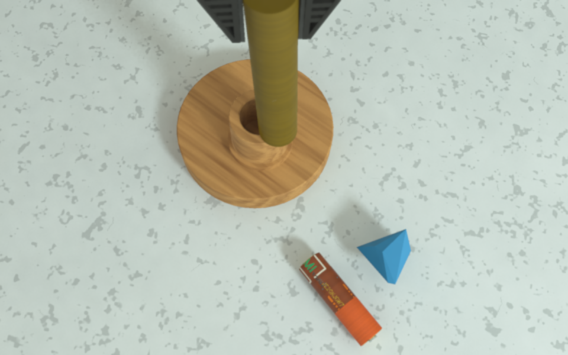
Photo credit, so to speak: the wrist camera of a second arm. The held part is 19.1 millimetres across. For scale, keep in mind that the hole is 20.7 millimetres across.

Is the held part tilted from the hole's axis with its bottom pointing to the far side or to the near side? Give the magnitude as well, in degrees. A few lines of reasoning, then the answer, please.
If it were straight, the held part would be seen about 26° from end-on
It's seen about 26° from end-on
Its top leans 26 - 26 = 0°
=> 0°

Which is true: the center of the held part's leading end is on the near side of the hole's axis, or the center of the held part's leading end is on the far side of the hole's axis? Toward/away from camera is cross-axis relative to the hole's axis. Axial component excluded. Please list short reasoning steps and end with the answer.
Bottom at [278, 129], hole at [259, 115]
Gap along the axis ≈ 0.5 mm
Pushed straight in, it lands at [278, 130]
Its miss has a component of 14.4 px to the near side
Scale that way ≈ 1.79 px/mm
Offset = 14.4 / 1.79 = 8.0 mm
=> Near side

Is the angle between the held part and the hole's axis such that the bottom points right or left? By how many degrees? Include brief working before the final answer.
Bottom at [278, 129]
50 mm back along its center line: [275, 76]
If it were straight, that would be at [279, 77]
The difference has a component of 4.7 px left
At about 2.39 px/mm, that's 4.7 / 2.39 = 2.0 mm
Its top leans asin(2.0 / 50) = 2° that way, so its bottom points right
=> 2° right
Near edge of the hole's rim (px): [259, 134]
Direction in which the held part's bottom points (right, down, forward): [0.02, 0.37, 0.93]
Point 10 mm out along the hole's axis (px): [259, 106]
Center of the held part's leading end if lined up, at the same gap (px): [259, 115]
